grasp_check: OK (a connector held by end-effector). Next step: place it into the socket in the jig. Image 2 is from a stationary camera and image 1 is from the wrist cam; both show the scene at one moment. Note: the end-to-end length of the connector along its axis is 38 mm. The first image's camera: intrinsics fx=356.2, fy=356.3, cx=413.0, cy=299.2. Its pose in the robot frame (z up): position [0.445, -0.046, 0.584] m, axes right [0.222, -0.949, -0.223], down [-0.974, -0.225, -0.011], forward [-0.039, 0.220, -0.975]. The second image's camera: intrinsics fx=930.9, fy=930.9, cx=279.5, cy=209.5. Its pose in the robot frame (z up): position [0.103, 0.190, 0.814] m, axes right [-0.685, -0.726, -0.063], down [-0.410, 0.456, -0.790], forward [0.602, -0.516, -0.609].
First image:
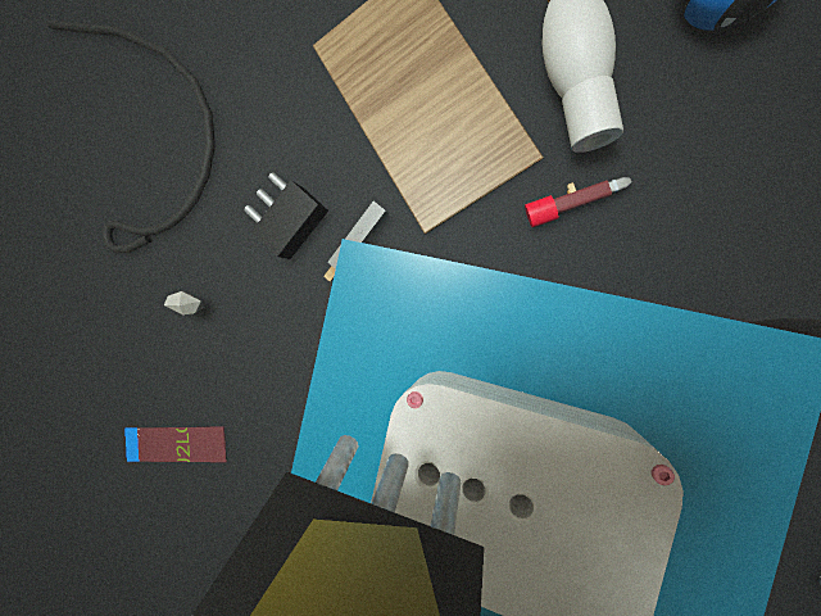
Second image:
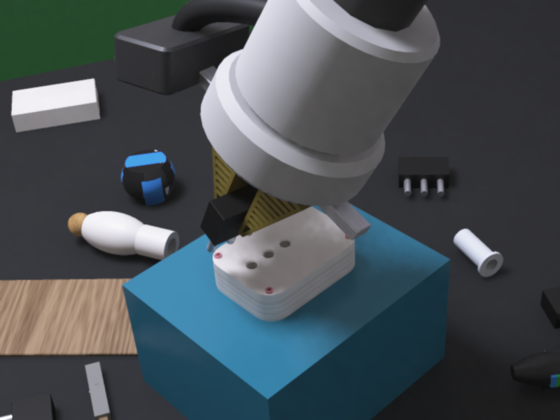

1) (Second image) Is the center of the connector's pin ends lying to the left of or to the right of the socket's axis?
left
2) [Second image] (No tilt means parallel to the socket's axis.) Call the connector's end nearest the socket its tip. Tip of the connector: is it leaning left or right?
Left.
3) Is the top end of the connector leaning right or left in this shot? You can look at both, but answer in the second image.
Right.
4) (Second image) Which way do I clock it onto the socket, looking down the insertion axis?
Counterclockwise
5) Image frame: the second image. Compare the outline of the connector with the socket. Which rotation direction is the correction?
Counterclockwise
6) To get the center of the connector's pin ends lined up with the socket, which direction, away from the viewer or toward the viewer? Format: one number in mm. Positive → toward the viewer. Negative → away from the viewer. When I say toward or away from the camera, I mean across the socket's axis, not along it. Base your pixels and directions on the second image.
-4
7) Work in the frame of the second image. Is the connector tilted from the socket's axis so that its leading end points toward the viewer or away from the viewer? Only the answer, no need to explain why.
away
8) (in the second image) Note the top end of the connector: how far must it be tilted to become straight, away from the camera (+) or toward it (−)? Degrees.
17°
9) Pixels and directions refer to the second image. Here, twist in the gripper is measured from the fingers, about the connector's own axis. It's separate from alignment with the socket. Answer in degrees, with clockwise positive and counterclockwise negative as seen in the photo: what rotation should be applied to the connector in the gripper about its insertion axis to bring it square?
-7°
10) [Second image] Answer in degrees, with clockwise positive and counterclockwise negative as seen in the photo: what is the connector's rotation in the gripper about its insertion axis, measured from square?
+7°
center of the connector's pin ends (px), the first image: [398, 461]
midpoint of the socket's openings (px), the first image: [473, 491]
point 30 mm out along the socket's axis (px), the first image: [463, 580]
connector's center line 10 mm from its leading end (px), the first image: [385, 502]
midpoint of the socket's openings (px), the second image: [268, 253]
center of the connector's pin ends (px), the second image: [229, 240]
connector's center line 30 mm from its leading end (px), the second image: [243, 206]
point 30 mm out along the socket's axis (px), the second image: [264, 209]
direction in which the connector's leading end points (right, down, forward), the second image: [-0.27, 0.58, 0.77]
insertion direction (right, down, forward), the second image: [0.06, 0.79, 0.61]
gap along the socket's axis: 15 mm
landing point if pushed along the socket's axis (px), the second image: [232, 262]
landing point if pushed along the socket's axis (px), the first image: [413, 436]
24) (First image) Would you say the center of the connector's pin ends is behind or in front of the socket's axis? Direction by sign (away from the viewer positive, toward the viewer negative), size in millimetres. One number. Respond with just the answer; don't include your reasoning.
-7
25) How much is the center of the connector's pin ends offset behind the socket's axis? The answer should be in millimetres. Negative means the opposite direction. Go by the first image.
-7
